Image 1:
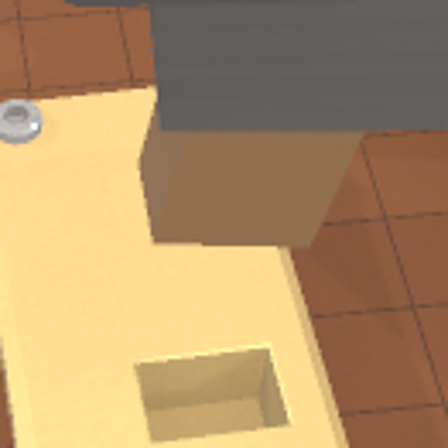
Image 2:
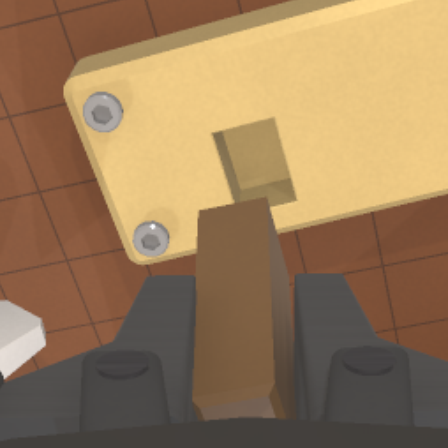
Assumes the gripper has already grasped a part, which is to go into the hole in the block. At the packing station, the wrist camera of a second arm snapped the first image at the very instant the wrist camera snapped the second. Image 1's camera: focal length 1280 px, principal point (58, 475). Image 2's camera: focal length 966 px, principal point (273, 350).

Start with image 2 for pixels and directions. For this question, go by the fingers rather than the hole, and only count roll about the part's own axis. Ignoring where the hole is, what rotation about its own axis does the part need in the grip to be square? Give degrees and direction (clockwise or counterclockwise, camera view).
13° clockwise

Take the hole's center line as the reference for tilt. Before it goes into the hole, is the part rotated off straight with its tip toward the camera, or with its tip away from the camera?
It's rotated with its tip toward the camera.

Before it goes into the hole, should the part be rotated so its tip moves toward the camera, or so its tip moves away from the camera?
It should be rotated so its tip moves away from the camera.

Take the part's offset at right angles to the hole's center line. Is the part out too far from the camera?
No

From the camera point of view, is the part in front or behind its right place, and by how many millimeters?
In front, 1.8 mm
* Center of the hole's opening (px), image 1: (211, 392)
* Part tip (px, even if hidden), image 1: (220, 212)
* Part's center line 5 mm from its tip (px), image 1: (236, 168)
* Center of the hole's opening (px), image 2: (255, 168)
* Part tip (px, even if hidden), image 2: (245, 240)
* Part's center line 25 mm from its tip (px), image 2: (246, 376)
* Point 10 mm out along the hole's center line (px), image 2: (253, 196)
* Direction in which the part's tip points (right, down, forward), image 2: [-0.03, -0.69, 0.73]
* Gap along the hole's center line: 27.3 mm
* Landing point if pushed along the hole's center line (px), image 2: (251, 157)
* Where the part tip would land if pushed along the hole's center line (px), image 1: (193, 395)
